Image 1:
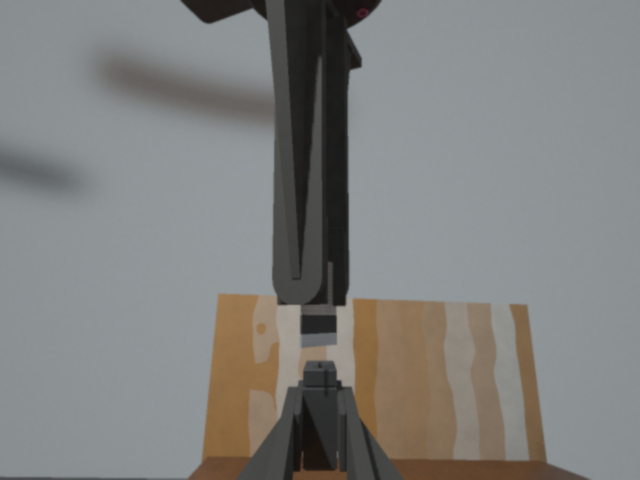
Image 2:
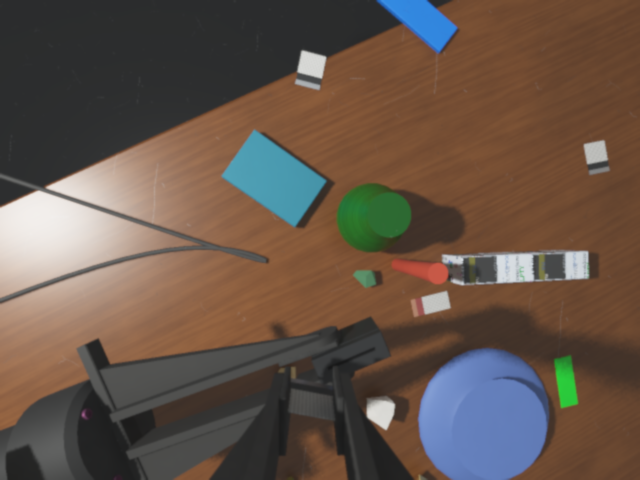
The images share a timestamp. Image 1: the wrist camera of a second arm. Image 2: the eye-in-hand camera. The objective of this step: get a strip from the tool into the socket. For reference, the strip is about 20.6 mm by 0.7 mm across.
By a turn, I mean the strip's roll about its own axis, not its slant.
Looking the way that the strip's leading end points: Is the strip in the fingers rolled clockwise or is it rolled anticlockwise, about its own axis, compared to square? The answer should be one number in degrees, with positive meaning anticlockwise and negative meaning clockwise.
-11

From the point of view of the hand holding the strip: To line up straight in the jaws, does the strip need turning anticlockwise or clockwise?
Anticlockwise

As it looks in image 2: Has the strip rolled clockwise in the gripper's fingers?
Yes
